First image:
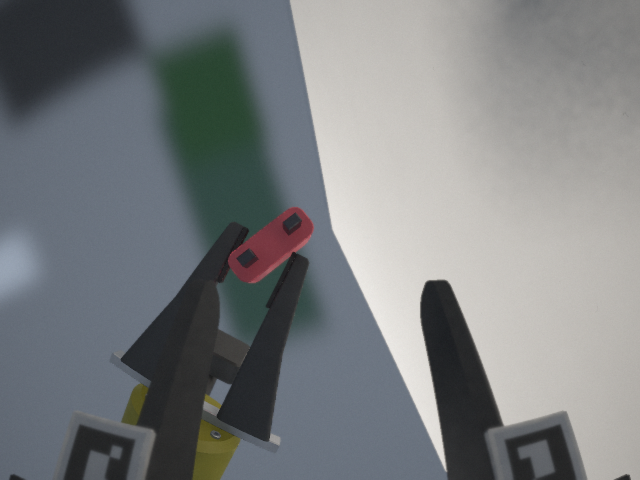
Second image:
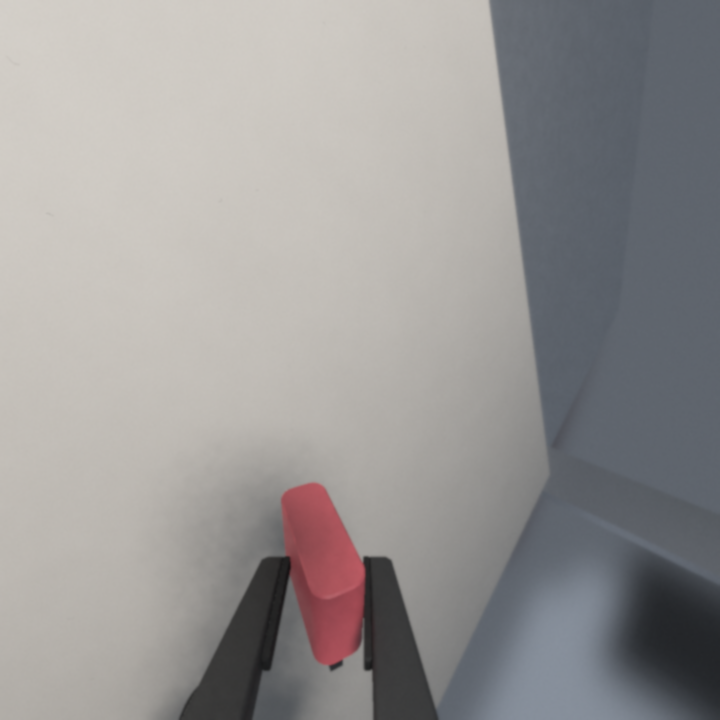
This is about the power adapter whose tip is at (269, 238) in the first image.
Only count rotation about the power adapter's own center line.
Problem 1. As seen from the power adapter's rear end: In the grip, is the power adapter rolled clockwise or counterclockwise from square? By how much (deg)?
counterclockwise, 25°
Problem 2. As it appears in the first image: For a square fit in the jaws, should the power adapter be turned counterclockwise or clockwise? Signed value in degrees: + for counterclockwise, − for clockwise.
25
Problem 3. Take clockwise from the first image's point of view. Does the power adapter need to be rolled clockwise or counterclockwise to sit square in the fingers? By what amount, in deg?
counterclockwise, 25°
